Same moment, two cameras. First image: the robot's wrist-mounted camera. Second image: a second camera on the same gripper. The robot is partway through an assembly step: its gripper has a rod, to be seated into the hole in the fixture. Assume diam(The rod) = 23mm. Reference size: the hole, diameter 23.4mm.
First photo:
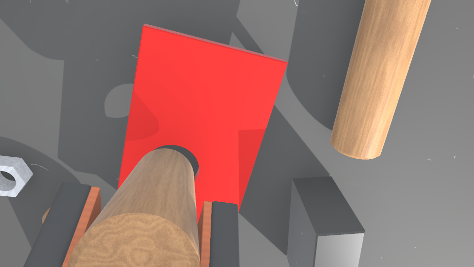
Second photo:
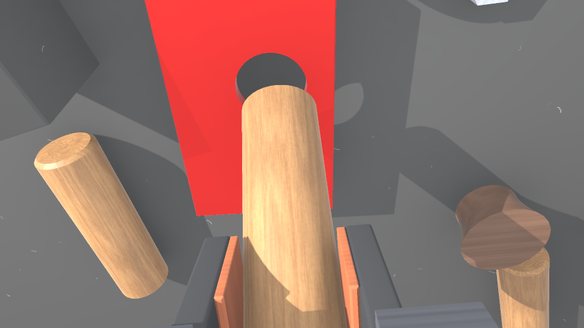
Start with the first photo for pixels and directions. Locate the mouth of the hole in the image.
(171, 169)
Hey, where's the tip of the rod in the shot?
(164, 176)
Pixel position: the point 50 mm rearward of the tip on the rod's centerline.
(151, 220)
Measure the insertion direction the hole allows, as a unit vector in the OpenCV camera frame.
[-0.09, -0.42, 0.90]
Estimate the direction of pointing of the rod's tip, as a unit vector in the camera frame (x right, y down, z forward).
[-0.14, -0.10, 0.98]
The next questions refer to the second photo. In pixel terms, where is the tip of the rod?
(279, 108)
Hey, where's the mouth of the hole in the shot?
(271, 86)
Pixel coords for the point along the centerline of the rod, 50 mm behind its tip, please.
(290, 260)
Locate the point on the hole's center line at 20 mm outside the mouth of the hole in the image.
(270, 118)
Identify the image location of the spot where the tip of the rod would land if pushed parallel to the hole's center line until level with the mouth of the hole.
(278, 92)
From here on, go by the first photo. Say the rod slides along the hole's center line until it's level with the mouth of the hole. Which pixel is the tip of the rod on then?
(167, 163)
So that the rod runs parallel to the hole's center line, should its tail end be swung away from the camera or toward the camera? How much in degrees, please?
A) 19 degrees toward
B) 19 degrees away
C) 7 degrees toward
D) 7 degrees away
B
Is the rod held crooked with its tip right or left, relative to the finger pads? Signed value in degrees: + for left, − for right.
-1
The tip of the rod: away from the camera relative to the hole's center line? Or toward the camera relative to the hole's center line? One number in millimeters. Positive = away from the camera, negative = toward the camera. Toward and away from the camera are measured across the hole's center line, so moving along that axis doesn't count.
-2.4
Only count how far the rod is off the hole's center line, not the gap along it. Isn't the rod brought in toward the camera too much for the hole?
Yes
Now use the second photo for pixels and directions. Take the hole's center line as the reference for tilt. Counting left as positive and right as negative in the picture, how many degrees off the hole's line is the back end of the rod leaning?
-3°
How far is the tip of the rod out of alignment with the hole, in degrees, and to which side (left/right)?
3 degrees, left
